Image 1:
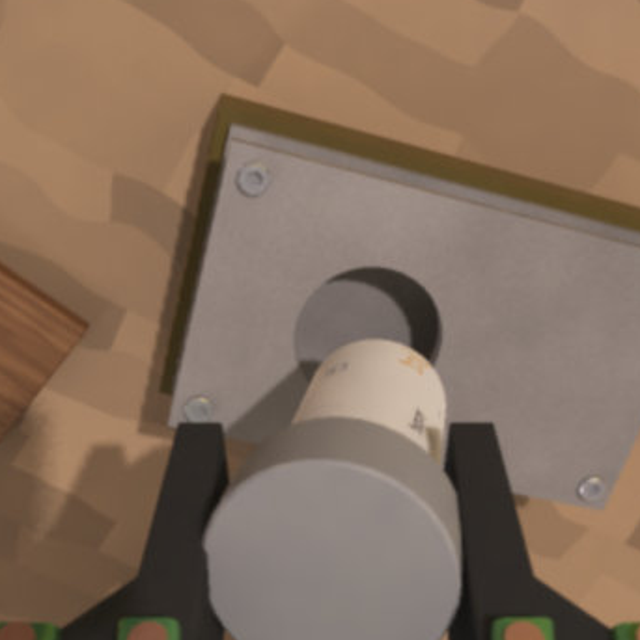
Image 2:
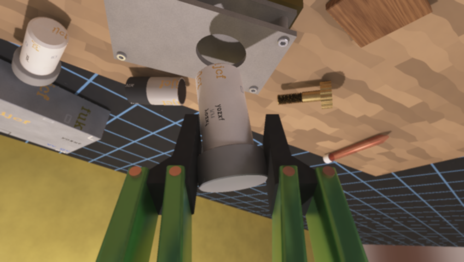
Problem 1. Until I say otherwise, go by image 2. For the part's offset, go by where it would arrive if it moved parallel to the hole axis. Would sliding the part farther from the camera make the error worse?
No

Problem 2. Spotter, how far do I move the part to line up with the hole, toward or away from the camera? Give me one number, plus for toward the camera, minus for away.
-5 mm

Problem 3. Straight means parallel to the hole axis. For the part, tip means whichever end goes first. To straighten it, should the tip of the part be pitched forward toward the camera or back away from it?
The tip should be pitched back away from the camera.

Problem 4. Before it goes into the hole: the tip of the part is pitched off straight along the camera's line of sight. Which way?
Toward the lens

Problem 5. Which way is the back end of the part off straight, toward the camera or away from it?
Away from the camera, by 1.8°.

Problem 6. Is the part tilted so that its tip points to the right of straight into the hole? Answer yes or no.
no

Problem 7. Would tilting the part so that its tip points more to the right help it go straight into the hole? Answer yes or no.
yes

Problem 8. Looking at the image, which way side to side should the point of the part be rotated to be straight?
Right
